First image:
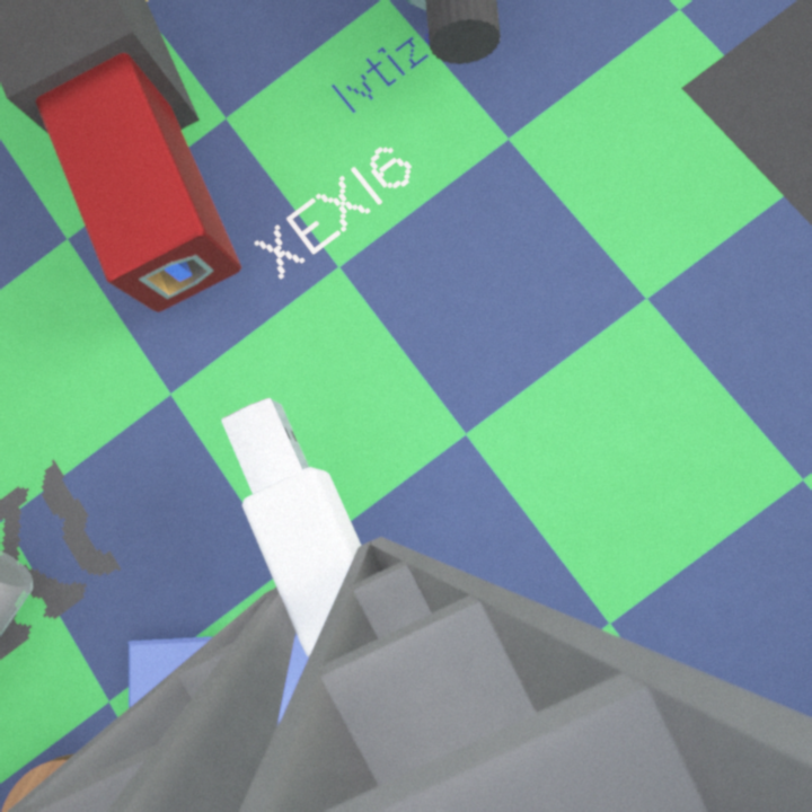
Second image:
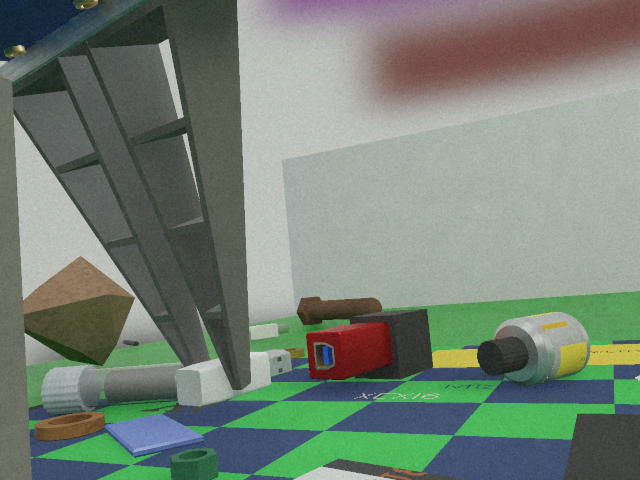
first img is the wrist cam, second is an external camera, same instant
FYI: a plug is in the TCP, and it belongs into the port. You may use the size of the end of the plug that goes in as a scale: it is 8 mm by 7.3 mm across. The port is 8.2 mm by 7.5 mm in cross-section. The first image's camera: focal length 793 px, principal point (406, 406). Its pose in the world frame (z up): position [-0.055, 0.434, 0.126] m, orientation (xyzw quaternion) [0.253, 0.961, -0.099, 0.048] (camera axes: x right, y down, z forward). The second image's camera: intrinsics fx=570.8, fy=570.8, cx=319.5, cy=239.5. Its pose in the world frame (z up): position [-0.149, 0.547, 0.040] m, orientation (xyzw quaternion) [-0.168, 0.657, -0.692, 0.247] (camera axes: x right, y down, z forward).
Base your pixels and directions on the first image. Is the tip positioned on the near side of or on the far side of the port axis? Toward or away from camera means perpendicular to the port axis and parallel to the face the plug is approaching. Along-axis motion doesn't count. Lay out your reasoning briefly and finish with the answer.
The first image: tip at (252, 411), port at (179, 276)
The second image: tip at (283, 361), port at (324, 356)
Let g be the gap along the axis, d the offset away from the first image's camera, and s the offset to the right in the first image
s ≈ 2.2 mm
In the first image it looks 21.5 mm out along the axis: 0.89 g + 0.45 d = 21.5
In the second image it looks -1.6 mm across the axis (down is positive): 0.9 d + 0.43 s = -1.6
Solving: g = 25.6 mm, d = -2.8 mm
Answer: near side
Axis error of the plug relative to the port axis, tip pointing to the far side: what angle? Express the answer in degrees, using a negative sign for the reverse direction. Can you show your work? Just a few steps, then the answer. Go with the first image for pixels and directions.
If it were straight, the plug would be seen about 74° from end-on
It's seen about 75° from end-on
Its rear end leans 75 - 74 = 1° to the far side, so its tip points to the near side
Answer: -1
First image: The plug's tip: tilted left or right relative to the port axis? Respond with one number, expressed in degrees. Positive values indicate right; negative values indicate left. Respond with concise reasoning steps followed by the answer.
Tip at (252, 411)
20 mm back along its center line: (307, 536)
If it were straight, that would be at (306, 536)
The difference has a component of 1.2 px right
At about 7.22 px/mm, that's 1.2 / 7.22 = 0.2 mm
Its rear end leans asin(0.2 / 20) = 1° that way, so its tip points left
Answer: -1
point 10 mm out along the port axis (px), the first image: (202, 331)
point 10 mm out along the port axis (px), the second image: (307, 360)
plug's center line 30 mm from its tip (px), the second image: (213, 380)
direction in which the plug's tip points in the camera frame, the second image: [0.61, -0.02, 0.79]
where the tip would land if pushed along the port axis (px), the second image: (330, 350)
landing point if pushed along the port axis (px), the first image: (189, 263)
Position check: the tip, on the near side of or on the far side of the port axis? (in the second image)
near side
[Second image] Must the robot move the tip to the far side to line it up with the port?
yes
